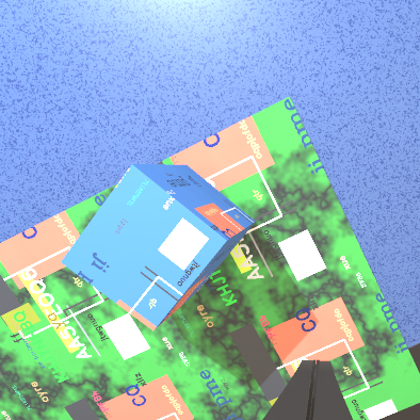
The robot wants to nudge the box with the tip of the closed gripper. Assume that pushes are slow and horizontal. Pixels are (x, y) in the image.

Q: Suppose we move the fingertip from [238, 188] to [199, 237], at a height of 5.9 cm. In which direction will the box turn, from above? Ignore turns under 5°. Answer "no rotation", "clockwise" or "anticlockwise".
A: clockwise

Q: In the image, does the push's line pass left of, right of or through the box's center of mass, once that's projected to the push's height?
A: Right of it

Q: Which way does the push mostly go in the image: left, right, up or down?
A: down
